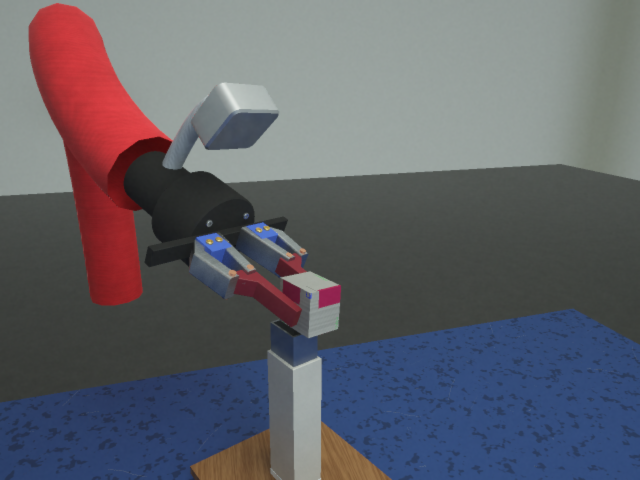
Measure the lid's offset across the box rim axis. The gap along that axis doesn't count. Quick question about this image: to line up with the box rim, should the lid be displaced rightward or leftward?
It should be displaced leftward.
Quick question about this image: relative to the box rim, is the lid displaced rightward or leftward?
It's displaced rightward.
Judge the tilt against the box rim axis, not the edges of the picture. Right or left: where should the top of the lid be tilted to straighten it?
left
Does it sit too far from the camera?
No.
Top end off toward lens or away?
away
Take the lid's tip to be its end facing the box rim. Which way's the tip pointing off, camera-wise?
Toward the camera.
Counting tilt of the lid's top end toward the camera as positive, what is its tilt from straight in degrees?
-2°
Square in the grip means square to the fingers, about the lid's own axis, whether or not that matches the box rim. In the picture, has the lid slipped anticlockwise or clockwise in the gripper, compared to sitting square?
clockwise
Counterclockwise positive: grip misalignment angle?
-14°
